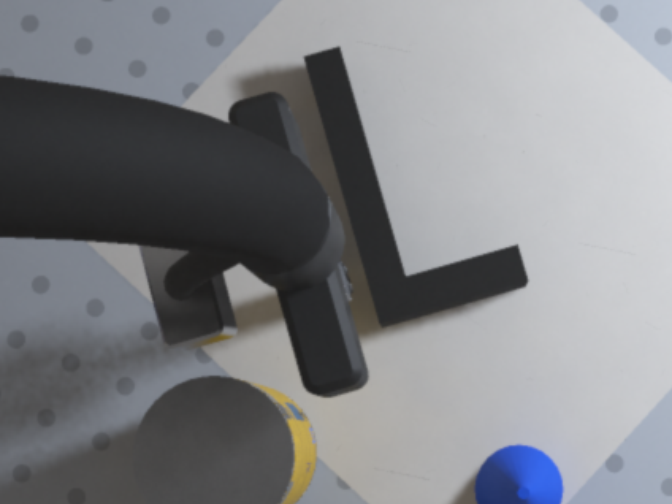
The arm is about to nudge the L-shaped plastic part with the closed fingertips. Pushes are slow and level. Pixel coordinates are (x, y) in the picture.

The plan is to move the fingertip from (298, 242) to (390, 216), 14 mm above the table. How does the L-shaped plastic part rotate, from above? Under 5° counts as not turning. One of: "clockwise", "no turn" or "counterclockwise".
no turn
